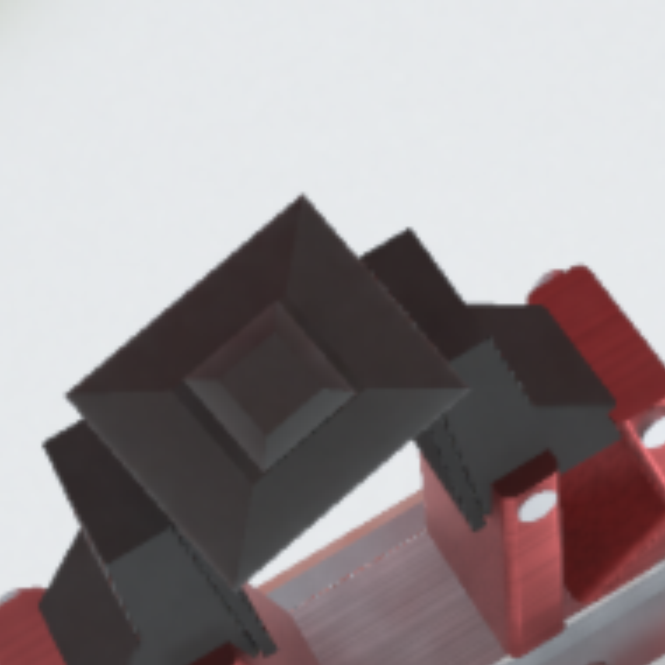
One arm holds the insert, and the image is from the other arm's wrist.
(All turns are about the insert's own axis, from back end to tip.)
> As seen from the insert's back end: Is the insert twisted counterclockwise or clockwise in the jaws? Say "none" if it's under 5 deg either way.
Clockwise
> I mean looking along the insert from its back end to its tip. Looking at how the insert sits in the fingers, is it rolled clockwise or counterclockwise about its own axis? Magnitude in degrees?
10 deg clockwise
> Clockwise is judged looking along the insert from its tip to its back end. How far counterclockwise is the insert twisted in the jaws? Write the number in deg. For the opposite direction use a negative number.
10
